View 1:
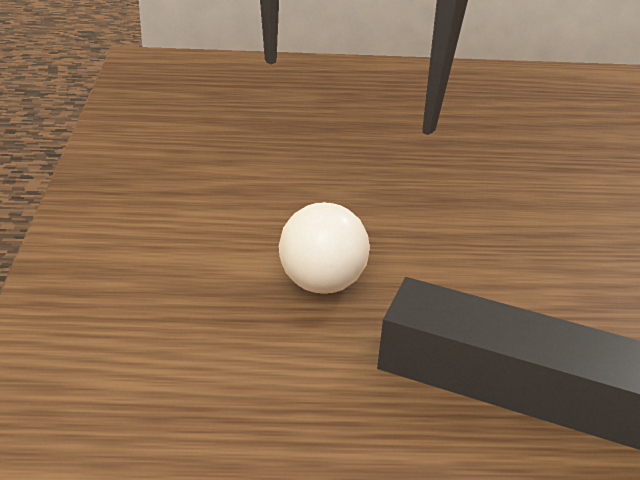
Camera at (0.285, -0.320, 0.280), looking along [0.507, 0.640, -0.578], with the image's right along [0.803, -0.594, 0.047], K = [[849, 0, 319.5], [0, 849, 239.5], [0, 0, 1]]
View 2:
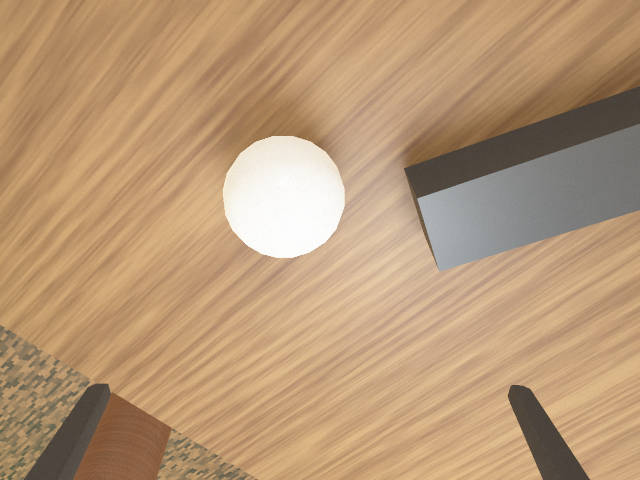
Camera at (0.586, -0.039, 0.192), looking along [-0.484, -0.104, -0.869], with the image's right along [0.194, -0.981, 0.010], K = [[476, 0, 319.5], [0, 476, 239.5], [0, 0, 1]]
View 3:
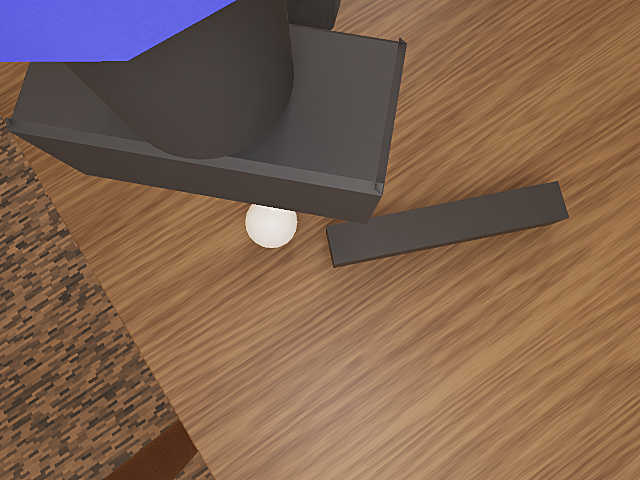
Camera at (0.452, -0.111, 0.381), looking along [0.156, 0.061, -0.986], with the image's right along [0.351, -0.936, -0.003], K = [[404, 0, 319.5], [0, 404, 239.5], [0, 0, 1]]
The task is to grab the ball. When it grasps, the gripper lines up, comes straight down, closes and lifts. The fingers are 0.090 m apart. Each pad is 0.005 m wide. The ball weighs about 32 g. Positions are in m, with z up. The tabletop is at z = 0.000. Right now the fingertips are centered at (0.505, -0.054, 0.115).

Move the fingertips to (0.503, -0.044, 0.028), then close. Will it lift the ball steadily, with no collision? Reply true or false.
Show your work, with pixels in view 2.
Open fingertips: (167, 213) and (402, 216)
Their height above the table: 0.028 m
Way in: clear.
The fingers overlap it by 0.018 m from their tips.
Width at the pads: 0.044 m
Once gripped, the pads press on it about 15° from head-on.
Weight: about 32 g
Center of mass: (284, 197), 0.005 m horizontally from the middle of where it's gripped
The pads can hold that.
Answer: true

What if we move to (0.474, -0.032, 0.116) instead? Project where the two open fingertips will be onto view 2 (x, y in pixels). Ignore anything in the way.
(21, 465) and (382, 465)
